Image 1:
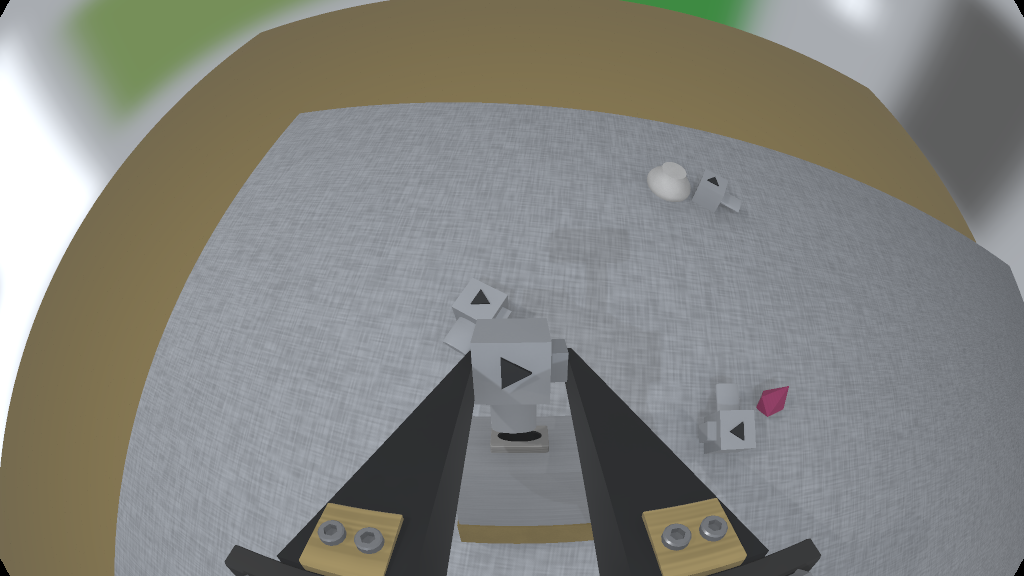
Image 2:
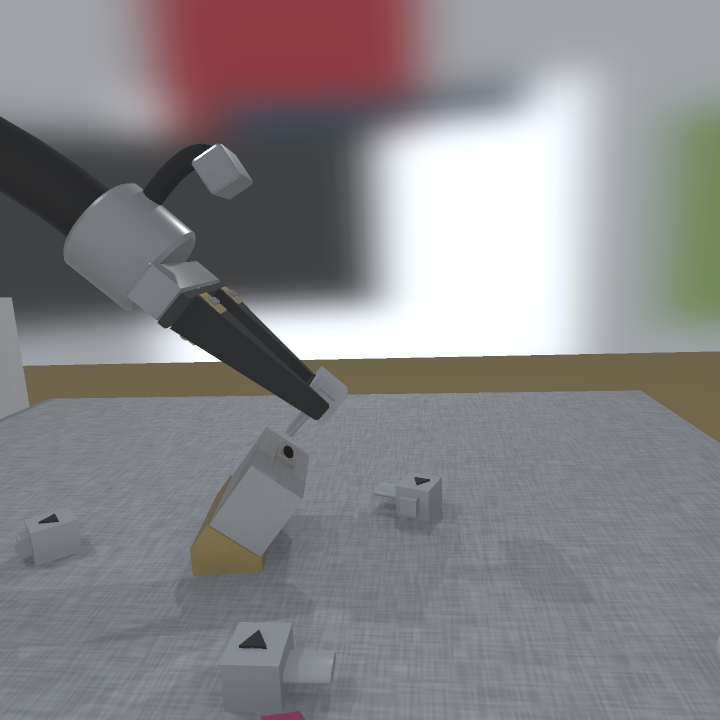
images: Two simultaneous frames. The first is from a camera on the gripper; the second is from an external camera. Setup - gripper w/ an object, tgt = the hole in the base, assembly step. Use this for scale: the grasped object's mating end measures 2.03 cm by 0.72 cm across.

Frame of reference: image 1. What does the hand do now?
Swing the object's back end 6° toward the camera, pivoting on its tip. Shift the object 2.7 mm right and 7.3 mm away from the camera. Then push it straight in.
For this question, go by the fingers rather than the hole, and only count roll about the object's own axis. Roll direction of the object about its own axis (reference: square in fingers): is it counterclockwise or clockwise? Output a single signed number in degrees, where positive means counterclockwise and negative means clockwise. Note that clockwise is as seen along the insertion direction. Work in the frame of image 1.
0
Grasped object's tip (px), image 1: (513, 428)
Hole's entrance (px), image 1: (519, 435)
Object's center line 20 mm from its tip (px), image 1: (512, 392)
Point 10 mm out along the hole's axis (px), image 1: (519, 421)
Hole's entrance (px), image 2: (288, 451)
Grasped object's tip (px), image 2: (289, 431)
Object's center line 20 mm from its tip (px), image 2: (307, 411)
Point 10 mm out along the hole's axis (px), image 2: (296, 440)
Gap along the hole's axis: 12.0 mm
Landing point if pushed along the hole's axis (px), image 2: (280, 445)
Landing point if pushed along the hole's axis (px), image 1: (514, 446)
